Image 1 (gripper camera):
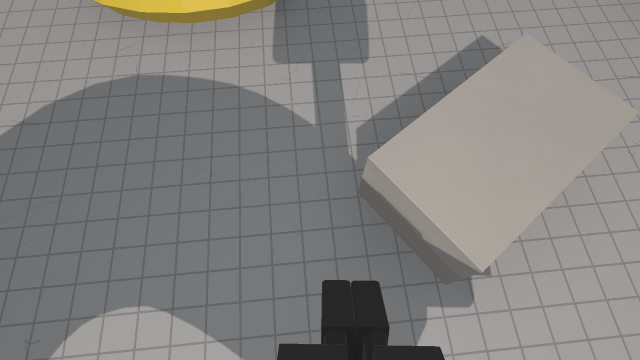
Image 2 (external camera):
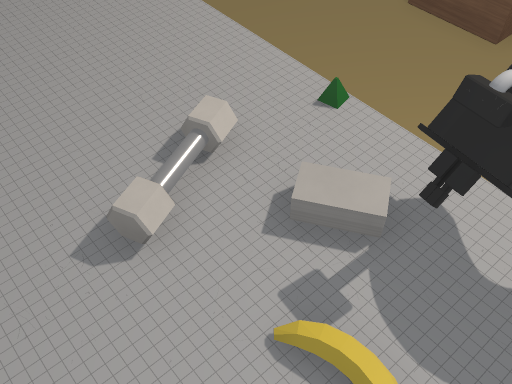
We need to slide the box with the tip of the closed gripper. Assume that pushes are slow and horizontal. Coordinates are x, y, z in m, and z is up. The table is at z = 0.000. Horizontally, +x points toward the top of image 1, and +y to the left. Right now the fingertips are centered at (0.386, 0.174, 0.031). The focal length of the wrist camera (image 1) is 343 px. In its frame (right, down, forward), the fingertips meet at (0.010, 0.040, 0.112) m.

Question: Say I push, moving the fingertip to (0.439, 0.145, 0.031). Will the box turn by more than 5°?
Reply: Yes

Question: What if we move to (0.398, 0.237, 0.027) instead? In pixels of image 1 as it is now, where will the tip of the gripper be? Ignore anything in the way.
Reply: (168, 268)

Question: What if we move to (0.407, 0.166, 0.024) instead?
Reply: (369, 244)

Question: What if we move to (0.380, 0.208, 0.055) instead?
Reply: (228, 323)

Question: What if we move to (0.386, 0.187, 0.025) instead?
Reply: (312, 305)

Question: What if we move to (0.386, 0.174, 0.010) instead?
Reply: (344, 307)
